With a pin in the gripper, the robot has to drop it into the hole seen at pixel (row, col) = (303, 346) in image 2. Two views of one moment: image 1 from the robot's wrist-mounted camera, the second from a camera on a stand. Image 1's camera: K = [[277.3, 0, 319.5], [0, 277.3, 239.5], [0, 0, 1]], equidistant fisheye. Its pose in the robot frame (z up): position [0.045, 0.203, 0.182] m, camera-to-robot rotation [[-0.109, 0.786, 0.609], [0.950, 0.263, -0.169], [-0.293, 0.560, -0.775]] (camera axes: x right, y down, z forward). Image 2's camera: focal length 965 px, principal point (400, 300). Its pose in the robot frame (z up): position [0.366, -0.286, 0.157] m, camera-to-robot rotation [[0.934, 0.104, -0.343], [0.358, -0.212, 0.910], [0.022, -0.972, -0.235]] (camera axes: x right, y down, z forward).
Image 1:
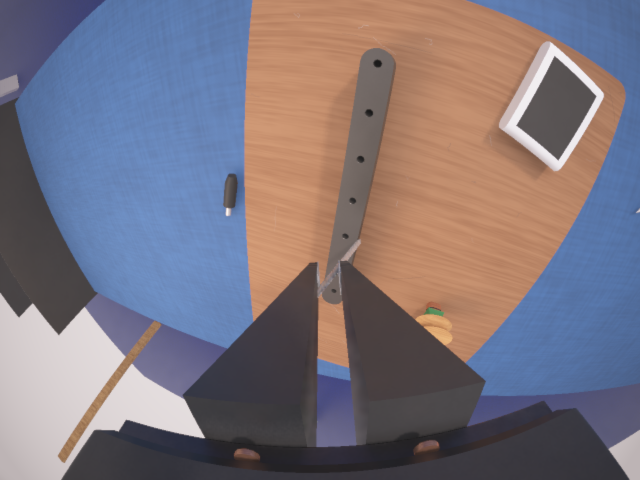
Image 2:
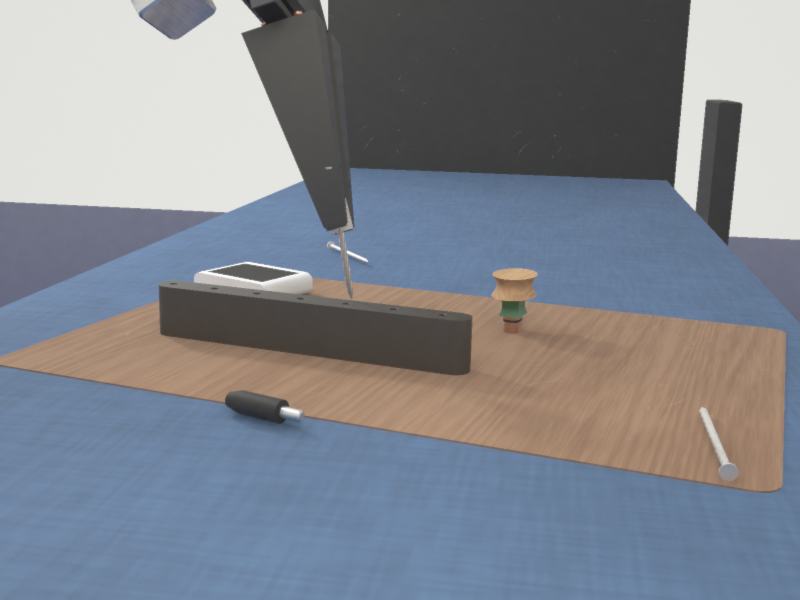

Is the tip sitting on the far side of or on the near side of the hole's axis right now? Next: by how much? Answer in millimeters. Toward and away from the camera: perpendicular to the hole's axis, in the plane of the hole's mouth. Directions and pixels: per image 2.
10 mm to the far side
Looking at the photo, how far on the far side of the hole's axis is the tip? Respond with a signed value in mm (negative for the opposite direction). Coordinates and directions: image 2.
+10
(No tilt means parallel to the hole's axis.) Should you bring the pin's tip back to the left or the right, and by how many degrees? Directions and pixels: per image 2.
The left, 9°
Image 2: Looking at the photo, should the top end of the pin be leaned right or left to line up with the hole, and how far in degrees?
Right, 9°
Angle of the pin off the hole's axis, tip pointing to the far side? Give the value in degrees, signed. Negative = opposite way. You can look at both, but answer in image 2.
+8
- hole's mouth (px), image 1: (345, 236)
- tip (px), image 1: (360, 239)
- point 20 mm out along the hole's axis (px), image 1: (338, 254)
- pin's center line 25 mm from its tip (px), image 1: (346, 256)
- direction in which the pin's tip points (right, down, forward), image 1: [0.45, -0.42, 0.79]
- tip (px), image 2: (351, 298)
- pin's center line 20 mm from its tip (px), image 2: (346, 265)
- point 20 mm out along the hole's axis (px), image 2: (346, 268)
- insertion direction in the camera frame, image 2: [-0.02, 0.97, 0.23]
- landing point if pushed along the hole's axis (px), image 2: (351, 299)
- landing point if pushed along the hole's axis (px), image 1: (360, 239)
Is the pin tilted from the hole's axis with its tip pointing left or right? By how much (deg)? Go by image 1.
11° right
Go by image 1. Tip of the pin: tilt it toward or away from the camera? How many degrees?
Toward, 5°
